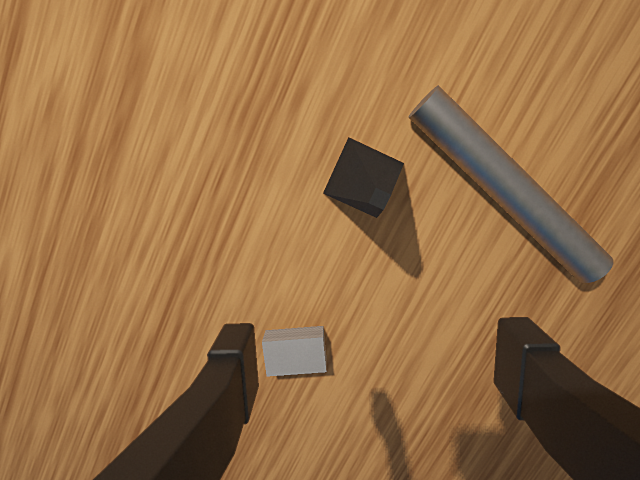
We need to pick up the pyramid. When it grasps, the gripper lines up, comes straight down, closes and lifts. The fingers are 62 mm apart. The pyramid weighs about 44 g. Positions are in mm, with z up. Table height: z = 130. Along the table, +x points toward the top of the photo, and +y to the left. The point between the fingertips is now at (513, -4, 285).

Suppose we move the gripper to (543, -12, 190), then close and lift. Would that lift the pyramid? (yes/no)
yes
